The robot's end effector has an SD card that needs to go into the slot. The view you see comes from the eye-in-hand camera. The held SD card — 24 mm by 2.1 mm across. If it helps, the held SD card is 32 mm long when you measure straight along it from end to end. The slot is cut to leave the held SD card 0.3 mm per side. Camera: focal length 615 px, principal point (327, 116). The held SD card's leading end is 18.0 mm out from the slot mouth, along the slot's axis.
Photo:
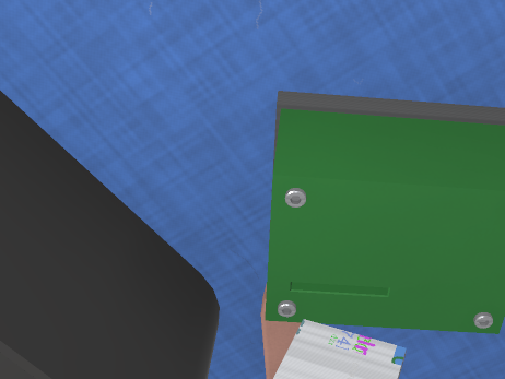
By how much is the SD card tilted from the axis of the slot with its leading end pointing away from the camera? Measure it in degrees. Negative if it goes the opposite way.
3.3

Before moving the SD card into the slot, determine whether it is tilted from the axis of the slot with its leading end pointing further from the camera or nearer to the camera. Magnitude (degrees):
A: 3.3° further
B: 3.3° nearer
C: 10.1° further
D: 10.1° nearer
A

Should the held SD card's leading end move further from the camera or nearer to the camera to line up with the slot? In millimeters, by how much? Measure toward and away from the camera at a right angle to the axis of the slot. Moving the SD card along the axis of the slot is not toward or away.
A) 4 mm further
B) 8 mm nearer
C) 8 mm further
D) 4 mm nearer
A

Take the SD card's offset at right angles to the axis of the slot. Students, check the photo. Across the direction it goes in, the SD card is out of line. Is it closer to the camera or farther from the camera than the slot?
Closer

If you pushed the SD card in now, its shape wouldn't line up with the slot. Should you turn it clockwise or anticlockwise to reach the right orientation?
Turn it clockwise.

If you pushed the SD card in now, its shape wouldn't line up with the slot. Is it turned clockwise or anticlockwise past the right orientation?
It's turned anticlockwise past it.

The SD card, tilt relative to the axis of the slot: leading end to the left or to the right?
Right

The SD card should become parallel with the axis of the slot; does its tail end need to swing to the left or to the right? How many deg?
Right, 19.3°

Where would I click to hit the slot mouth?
(339, 289)

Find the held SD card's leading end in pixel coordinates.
(353, 335)

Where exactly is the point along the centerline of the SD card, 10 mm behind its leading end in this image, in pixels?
(339, 371)

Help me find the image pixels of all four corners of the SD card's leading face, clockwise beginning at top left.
(303, 318), (406, 347), (405, 354), (303, 325)

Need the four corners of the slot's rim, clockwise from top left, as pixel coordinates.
(291, 282), (388, 288), (387, 296), (291, 290)

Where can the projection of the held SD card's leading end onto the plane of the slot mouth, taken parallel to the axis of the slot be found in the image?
(350, 277)

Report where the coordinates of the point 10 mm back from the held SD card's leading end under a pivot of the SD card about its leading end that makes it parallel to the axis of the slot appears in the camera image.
(355, 374)
